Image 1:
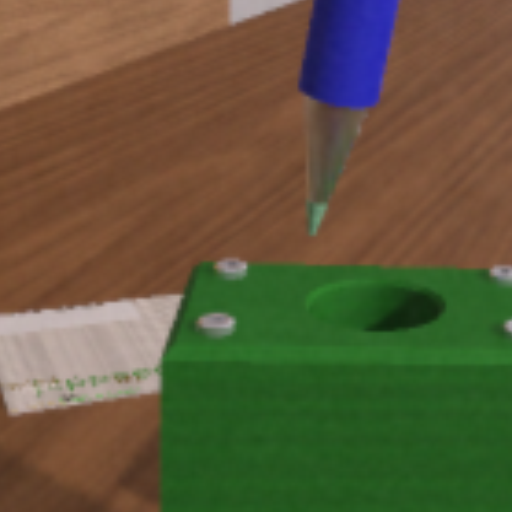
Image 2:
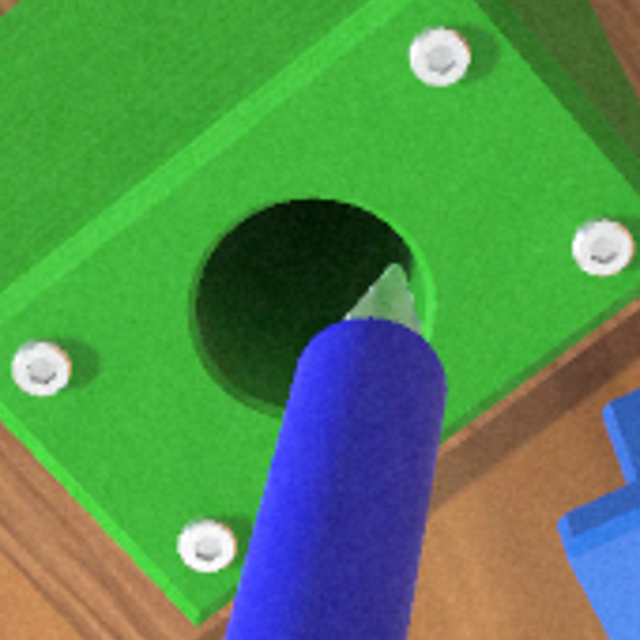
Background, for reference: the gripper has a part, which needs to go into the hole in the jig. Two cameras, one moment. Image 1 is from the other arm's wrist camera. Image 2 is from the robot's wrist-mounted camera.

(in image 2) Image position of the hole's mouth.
(311, 309)
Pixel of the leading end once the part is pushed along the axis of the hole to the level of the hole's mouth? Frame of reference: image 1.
(308, 308)
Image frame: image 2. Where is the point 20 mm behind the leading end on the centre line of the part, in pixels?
(367, 400)
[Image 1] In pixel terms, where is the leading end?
(311, 233)
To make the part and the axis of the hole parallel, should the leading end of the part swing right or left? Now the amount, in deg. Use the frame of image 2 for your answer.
10° left
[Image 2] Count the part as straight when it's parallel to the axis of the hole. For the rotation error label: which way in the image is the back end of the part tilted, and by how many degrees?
Left, 10°
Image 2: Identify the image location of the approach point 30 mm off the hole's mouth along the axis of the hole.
(345, 501)
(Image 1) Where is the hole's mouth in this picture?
(375, 303)
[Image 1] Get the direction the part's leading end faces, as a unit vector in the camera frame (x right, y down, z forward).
[-0.23, 0.91, 0.33]
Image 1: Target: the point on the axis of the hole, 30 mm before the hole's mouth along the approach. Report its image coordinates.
(386, 65)
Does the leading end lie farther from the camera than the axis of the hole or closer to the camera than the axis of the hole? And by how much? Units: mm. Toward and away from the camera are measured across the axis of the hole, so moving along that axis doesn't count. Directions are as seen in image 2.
6 mm closer
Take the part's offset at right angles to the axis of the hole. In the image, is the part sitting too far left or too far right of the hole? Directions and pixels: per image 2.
Right
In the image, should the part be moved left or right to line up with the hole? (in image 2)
Left
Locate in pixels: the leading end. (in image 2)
(396, 270)
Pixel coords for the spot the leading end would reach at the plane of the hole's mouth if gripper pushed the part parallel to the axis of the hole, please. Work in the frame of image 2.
(383, 216)
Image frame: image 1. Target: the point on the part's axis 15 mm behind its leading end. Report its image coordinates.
(333, 116)
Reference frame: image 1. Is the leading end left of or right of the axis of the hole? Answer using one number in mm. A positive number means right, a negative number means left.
-8
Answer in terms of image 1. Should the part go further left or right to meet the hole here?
right
